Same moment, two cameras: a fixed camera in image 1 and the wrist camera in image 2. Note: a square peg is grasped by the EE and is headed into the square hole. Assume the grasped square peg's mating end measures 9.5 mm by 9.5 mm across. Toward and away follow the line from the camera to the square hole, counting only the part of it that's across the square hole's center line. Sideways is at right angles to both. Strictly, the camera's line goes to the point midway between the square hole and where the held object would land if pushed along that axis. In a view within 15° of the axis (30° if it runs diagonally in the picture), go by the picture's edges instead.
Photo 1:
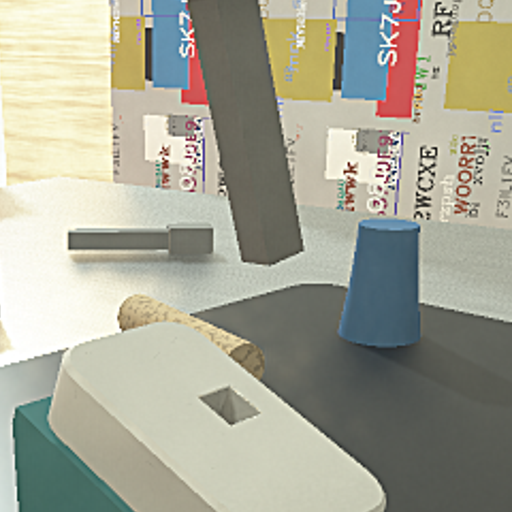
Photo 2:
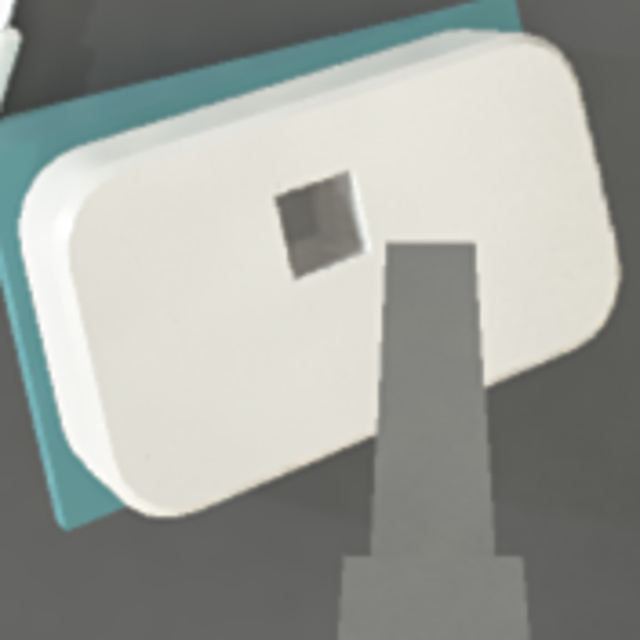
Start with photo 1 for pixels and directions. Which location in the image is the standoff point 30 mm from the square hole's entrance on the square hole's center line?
[273, 295]

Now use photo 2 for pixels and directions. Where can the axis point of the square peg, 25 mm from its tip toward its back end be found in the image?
[431, 417]

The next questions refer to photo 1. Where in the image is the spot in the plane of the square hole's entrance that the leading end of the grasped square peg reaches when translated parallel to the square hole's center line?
[219, 395]

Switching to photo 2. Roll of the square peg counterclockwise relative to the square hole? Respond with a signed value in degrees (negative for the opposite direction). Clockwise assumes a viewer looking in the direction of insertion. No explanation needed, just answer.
-10

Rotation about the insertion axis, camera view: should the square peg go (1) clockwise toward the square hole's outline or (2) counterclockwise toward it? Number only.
2

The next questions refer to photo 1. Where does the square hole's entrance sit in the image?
[230, 404]

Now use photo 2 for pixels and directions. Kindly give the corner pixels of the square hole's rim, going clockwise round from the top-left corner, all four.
[275, 196], [351, 170], [370, 252], [294, 280]

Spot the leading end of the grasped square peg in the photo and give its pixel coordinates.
[430, 281]

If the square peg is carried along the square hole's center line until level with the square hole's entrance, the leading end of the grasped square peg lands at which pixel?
[297, 233]

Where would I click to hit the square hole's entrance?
[323, 224]

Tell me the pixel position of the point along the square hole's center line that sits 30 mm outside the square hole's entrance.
[430, 261]

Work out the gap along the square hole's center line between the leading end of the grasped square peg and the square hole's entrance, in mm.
37.2

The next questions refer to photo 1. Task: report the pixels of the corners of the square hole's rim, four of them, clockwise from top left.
[198, 396], [229, 385], [261, 412], [230, 424]

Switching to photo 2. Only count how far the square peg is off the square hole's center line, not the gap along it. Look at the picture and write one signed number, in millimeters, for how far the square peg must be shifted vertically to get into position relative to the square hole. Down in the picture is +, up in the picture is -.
-2.0 mm

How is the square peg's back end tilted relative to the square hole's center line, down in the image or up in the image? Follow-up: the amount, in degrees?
27° down

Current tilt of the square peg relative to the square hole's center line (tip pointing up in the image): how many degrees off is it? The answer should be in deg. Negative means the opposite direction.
+27

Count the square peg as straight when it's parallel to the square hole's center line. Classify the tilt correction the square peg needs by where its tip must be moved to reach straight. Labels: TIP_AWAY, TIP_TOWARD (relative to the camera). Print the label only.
TIP_TOWARD

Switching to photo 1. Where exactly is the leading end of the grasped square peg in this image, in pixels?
[272, 256]

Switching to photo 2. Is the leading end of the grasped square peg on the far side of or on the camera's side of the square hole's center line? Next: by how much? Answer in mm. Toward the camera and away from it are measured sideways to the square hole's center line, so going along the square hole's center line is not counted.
3.0 mm to the camera's side
